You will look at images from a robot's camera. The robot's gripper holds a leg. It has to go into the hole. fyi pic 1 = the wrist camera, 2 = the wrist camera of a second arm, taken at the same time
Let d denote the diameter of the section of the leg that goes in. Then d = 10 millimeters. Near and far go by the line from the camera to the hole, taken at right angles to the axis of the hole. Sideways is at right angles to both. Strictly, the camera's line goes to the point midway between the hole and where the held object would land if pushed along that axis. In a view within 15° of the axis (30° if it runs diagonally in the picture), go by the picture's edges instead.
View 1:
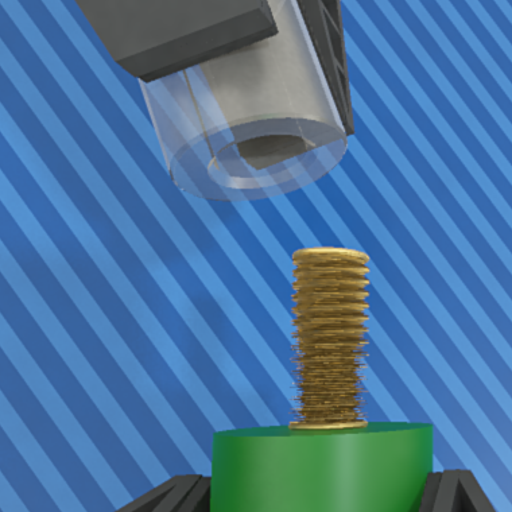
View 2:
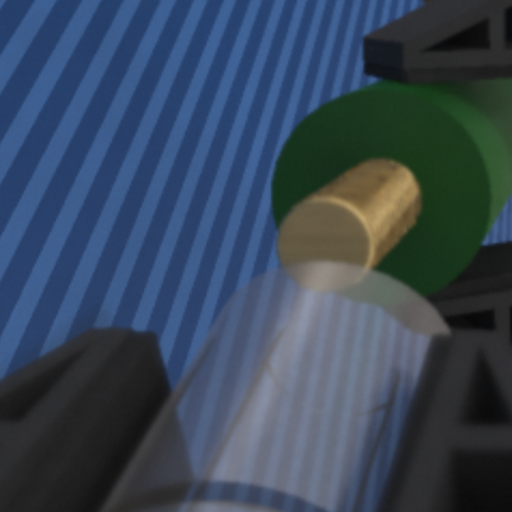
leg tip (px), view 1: (331, 254)
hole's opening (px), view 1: (264, 163)
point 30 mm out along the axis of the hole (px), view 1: (342, 383)
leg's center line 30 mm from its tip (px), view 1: (327, 487)
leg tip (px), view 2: (324, 246)
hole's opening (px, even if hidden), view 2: (338, 358)
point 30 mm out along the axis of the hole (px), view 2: (413, 179)
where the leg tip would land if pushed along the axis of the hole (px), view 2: (280, 332)
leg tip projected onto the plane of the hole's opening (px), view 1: (300, 168)
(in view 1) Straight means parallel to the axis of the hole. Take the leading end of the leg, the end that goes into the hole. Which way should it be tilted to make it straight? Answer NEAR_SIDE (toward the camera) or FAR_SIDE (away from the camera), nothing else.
FAR_SIDE
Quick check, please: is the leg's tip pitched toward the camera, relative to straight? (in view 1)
Yes
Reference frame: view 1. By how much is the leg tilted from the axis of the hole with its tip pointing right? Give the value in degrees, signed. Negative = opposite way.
19
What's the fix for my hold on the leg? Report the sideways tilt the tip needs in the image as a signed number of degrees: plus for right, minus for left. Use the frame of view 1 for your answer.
-19°
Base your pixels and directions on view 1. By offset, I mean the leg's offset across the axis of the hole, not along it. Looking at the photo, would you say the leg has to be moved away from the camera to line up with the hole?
No
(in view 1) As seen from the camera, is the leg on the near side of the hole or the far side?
far
